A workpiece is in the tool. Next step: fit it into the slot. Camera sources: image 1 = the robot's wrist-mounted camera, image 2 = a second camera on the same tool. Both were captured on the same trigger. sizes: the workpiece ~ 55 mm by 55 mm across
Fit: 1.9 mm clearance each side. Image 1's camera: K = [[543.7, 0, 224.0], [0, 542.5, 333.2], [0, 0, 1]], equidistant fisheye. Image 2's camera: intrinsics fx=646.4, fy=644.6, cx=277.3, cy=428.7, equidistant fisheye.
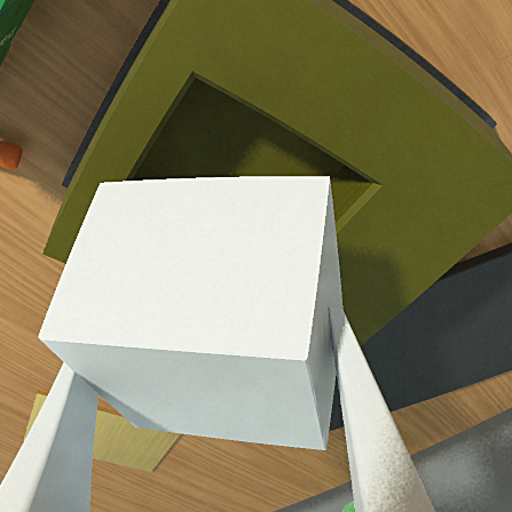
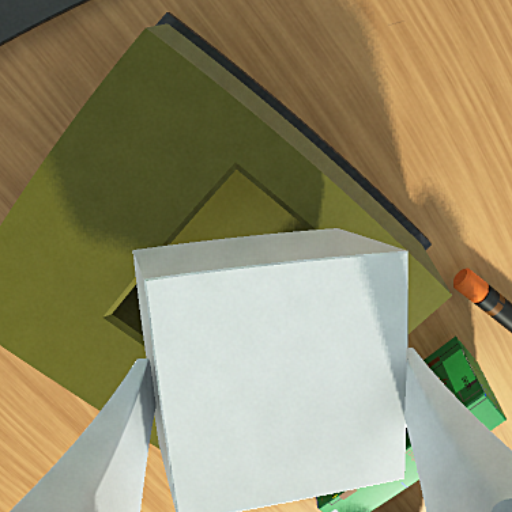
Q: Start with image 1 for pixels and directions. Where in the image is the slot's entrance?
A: (232, 210)

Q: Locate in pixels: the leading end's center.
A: (233, 249)

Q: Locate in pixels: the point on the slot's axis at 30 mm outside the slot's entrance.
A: (233, 279)

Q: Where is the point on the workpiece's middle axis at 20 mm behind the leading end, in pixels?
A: (218, 314)

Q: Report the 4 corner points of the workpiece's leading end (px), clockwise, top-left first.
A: (100, 181), (329, 175), (343, 308), (169, 299)

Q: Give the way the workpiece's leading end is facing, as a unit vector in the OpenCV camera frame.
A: [0.19, -0.88, 0.44]

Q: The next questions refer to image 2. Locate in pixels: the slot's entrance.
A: (247, 306)

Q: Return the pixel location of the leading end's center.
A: (245, 336)

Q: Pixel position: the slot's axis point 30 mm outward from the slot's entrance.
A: (245, 358)

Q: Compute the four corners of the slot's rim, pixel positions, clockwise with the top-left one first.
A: (236, 171), (386, 299), (256, 418), (110, 316)

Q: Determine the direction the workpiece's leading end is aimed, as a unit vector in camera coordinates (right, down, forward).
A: [-0.26, -0.39, 0.88]

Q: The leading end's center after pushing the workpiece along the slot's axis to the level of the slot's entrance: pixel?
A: (246, 306)

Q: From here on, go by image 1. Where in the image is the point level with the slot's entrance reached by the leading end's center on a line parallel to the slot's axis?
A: (232, 210)

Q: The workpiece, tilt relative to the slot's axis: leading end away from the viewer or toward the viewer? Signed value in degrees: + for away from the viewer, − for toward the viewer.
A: -15

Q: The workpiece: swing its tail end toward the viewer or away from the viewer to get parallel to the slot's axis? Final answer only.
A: Toward

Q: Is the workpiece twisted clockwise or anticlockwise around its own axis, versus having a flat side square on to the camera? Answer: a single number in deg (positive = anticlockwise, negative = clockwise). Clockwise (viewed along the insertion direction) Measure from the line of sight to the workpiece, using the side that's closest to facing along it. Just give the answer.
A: 20

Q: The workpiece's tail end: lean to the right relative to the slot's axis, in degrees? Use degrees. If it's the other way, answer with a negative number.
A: -12

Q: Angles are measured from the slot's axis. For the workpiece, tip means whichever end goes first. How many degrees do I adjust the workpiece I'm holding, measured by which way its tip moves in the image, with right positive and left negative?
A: -12°

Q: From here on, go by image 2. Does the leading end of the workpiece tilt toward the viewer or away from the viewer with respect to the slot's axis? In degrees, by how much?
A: 14° away

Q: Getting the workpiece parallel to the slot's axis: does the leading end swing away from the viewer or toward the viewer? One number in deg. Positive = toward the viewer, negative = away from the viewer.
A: 14
